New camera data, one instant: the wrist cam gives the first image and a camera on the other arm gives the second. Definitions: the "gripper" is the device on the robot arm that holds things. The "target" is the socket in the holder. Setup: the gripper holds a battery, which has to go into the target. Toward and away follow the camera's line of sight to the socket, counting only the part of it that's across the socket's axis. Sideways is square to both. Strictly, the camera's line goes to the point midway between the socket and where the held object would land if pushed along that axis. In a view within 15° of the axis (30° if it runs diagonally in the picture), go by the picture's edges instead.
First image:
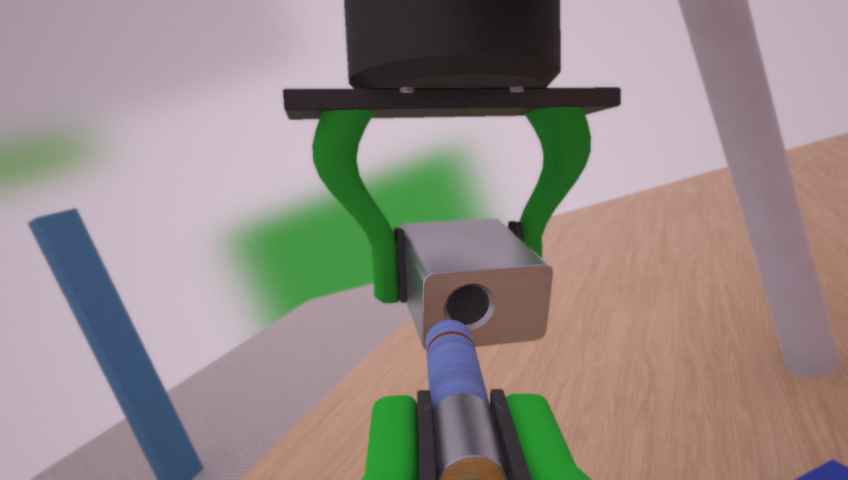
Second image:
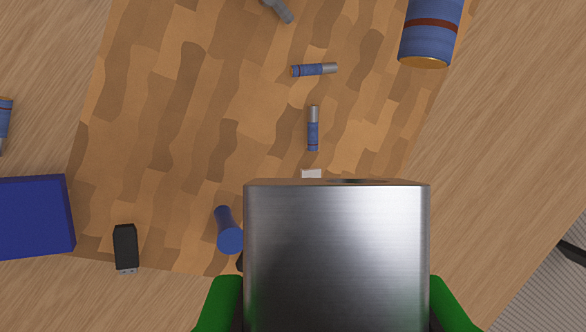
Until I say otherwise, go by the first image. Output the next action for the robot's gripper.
Tilt the battery's rear end 7.0° right and 8.9° away from the camera, pivoting on its leading end. Shift the battery 8 mm right and 11 mm away from the camera. Then push it straight in.
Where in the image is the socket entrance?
[469, 307]
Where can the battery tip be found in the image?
[449, 340]
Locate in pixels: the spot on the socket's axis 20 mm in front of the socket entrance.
[493, 347]
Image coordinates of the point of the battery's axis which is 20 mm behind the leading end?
[457, 391]
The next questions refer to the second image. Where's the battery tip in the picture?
[422, 63]
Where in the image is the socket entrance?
[356, 181]
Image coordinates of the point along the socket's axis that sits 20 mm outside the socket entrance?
[356, 91]
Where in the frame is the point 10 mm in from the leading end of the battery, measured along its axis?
[433, 13]
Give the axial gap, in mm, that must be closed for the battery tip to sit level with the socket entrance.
24 mm
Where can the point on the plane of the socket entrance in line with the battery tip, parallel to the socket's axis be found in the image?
[421, 183]
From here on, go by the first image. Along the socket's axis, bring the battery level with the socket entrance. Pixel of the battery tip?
[425, 291]
